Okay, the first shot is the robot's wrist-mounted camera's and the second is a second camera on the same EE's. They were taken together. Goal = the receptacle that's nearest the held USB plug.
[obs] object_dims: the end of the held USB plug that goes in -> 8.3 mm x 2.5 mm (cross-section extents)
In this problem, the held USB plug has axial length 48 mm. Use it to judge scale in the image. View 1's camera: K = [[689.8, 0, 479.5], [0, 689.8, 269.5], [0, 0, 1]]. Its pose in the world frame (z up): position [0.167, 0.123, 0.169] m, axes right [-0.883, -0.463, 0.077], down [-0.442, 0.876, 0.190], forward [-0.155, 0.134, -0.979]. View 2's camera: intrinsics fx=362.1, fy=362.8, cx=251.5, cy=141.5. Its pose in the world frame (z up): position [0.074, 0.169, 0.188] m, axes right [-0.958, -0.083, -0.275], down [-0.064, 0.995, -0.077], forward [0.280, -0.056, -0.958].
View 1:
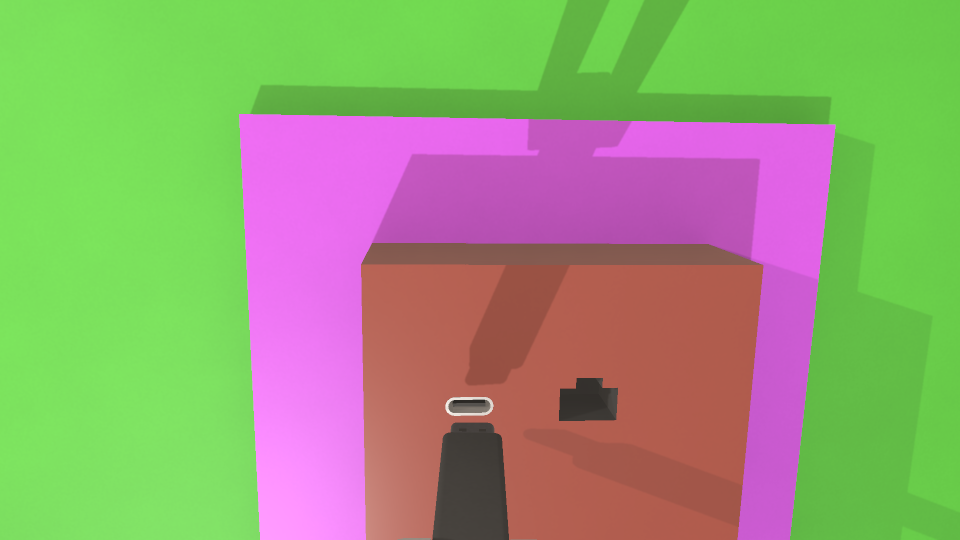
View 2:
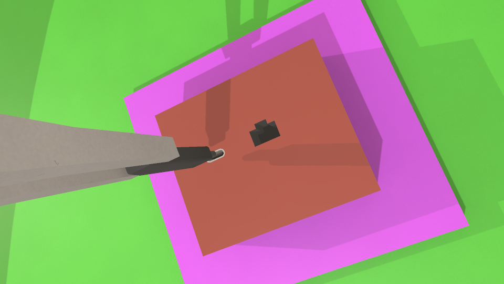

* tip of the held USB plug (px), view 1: (472, 427)
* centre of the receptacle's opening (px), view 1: (469, 406)
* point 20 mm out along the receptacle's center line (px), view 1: (476, 450)
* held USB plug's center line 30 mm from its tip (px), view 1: (471, 521)
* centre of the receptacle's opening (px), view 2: (214, 155)
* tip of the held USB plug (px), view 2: (207, 156)
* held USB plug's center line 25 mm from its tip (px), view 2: (177, 159)
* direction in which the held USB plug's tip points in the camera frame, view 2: [0.32, 0.00, 0.95]
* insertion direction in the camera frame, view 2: [0.28, 0.08, 0.96]
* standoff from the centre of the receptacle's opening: 8.9 mm
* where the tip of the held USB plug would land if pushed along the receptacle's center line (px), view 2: (215, 157)
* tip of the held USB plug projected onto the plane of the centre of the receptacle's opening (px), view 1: (469, 409)

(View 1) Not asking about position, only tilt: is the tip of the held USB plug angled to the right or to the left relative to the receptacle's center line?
right

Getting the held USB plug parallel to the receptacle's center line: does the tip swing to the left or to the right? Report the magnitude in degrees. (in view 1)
left, 4.7°

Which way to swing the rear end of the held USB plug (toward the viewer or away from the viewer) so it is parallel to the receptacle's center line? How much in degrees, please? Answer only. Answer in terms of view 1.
toward, 2.4°

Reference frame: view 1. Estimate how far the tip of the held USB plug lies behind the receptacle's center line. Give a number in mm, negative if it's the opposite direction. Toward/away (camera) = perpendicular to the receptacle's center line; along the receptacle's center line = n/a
0.7

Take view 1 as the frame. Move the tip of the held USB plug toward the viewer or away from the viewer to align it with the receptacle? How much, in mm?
toward, 0.7 mm

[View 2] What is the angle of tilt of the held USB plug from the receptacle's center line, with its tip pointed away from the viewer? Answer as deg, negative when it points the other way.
-2.3

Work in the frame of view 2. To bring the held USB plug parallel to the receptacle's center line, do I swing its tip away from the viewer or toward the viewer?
away
